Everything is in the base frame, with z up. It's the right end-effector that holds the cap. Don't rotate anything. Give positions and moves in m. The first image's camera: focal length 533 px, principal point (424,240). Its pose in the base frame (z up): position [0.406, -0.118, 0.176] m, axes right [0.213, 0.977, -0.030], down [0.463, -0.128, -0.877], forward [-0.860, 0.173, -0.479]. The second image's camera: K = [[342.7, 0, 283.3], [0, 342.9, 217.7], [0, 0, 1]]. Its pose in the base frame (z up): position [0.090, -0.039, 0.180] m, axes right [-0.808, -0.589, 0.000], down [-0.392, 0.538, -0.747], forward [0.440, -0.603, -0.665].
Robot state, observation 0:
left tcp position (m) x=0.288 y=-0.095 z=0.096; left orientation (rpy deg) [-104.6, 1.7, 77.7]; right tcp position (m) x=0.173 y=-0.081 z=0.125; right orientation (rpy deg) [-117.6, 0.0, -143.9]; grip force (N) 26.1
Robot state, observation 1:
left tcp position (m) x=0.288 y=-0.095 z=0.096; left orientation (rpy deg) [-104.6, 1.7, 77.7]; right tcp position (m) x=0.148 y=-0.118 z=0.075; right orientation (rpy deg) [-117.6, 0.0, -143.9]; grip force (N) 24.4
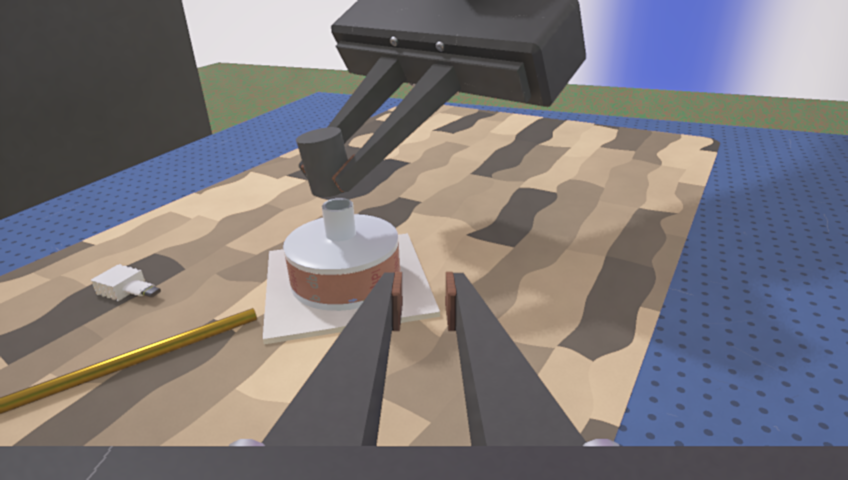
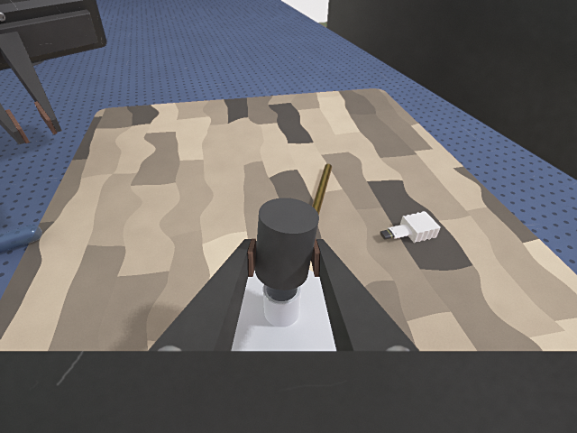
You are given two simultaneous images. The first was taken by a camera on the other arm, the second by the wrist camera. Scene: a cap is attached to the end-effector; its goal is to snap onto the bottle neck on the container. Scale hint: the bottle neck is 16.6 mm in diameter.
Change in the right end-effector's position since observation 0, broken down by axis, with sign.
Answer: x=-0.025 y=-0.037 z=-0.050

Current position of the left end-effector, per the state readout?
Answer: x=0.288 y=-0.095 z=0.096

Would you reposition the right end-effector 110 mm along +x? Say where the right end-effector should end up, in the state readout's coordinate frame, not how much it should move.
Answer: x=0.258 y=-0.118 z=0.075

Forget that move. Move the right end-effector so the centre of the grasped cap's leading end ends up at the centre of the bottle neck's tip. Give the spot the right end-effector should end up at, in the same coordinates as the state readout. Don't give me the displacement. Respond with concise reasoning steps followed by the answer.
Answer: Now at x=0.148 y=-0.118 z=0.075
Move by x=-0.001 y=0.001 z=-0.010
x: 0.148 - 0.001 = 0.147
y: -0.118 + 0.001 = -0.117
z: 0.075 - 0.010 = 0.065
Answer: x=0.147 y=-0.117 z=0.065
